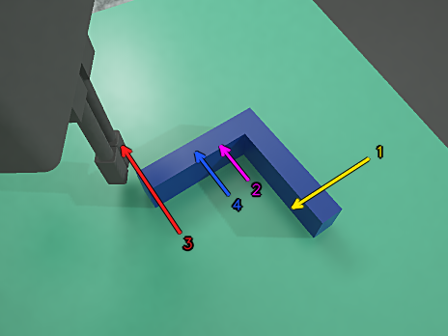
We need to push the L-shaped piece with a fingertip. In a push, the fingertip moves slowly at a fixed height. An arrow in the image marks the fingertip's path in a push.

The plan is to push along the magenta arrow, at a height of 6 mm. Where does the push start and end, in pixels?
From [247, 179] to [221, 146]

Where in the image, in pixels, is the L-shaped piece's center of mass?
[241, 167]

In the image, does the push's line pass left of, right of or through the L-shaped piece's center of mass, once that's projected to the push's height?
Through it

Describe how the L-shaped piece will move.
It slides along with almost no turn.
